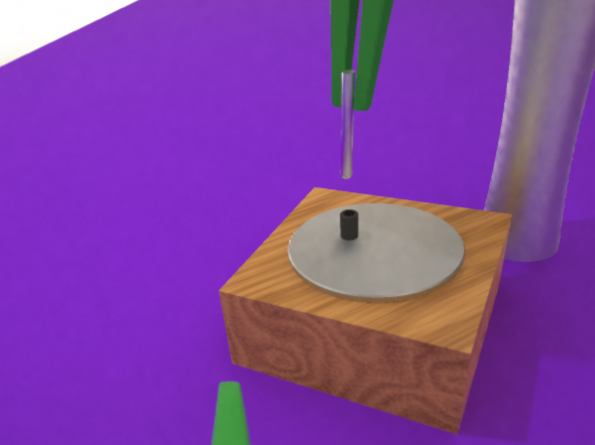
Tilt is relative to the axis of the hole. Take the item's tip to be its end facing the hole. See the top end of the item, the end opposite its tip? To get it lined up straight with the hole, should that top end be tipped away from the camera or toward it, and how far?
Away from the camera, 2 degrees.
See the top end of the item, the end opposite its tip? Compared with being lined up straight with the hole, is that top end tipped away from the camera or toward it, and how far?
Toward the camera, 2 degrees.
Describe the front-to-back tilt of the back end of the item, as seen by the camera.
Leaning toward the camera
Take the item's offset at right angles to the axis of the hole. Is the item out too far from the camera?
Yes
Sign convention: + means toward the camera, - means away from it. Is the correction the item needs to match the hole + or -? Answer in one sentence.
The correction is +.
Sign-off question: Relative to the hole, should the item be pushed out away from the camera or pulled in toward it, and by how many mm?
In toward the camera, 8.7 mm
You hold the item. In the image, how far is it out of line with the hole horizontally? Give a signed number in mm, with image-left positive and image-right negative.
+0.9 mm
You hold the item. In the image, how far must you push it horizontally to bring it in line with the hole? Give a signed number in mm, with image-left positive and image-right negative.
-0.9 mm
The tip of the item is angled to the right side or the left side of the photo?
It is angled to the left side.
